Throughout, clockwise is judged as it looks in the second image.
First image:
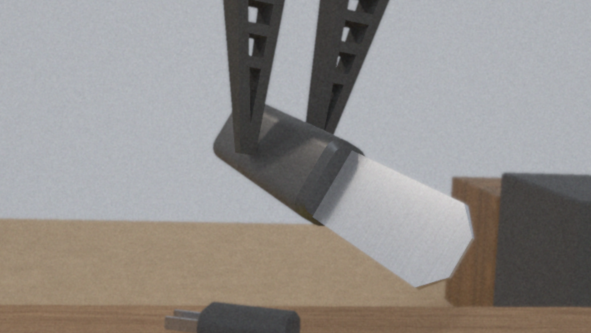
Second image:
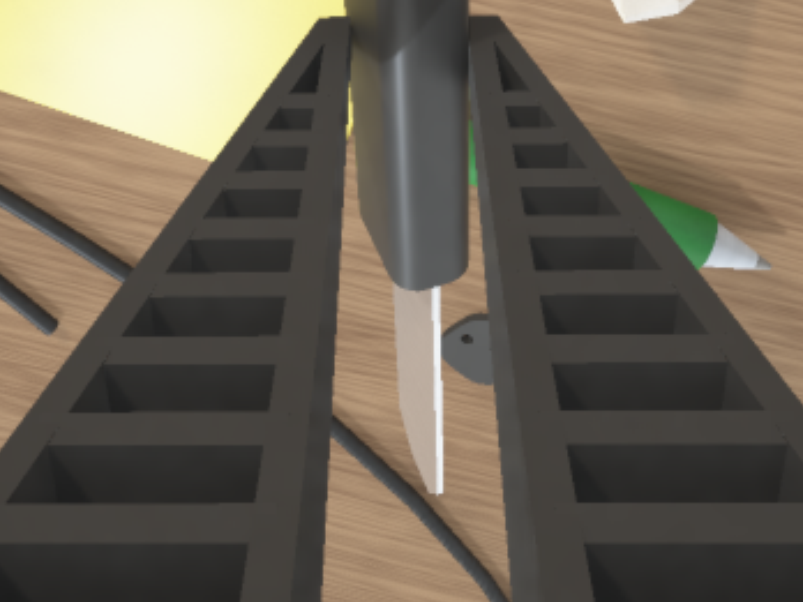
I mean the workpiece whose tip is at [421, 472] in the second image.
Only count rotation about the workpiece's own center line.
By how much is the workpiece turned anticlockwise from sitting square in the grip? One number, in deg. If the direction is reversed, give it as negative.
21

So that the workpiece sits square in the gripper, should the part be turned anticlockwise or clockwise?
Clockwise

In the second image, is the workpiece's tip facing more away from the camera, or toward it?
Away
